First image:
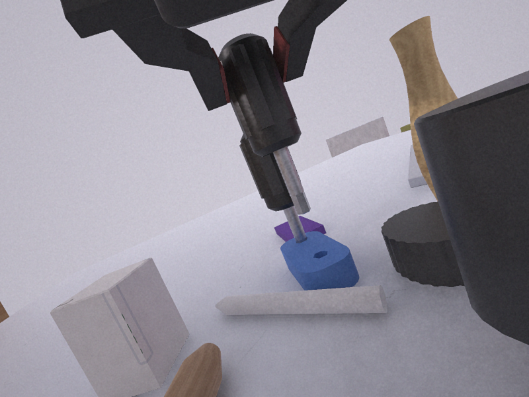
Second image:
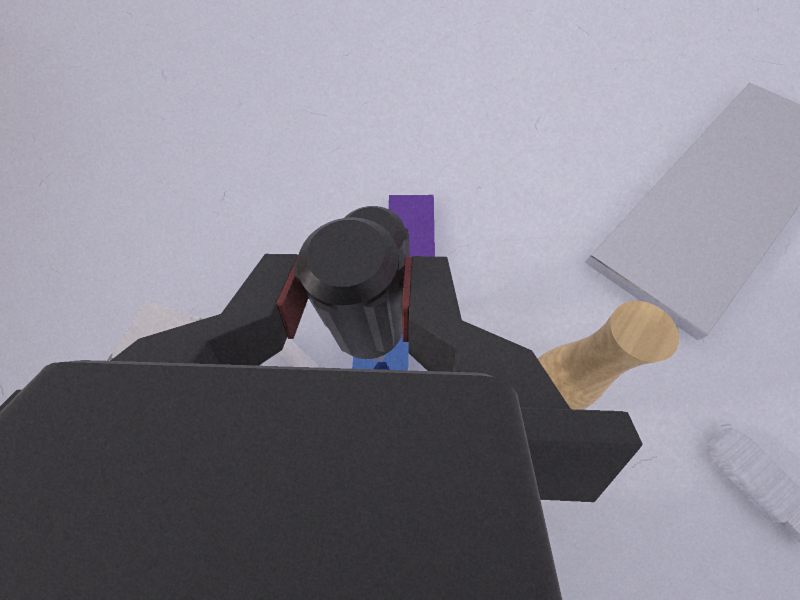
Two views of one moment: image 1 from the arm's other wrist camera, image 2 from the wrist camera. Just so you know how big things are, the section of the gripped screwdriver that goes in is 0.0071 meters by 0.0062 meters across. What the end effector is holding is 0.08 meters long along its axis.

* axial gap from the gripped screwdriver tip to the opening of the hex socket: 23 mm
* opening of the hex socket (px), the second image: [381, 369]
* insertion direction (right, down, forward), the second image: [0.04, 0.43, 0.90]
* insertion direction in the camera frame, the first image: [0.38, 0.92, 0.13]
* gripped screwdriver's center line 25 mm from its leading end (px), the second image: [371, 335]
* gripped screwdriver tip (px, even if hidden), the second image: [377, 355]
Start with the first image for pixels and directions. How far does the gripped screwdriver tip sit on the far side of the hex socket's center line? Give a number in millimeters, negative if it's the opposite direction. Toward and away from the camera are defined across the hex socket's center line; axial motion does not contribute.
0
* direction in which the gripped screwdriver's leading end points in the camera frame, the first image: [0.38, 0.92, 0.13]
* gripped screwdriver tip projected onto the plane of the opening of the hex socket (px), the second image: [382, 369]
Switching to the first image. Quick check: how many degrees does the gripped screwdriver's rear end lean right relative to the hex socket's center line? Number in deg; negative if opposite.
0
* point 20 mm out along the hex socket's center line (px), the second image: [377, 357]
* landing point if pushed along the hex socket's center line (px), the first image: [321, 254]
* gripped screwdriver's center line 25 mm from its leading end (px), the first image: [285, 163]
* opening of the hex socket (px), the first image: [320, 254]
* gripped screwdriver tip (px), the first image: [304, 212]
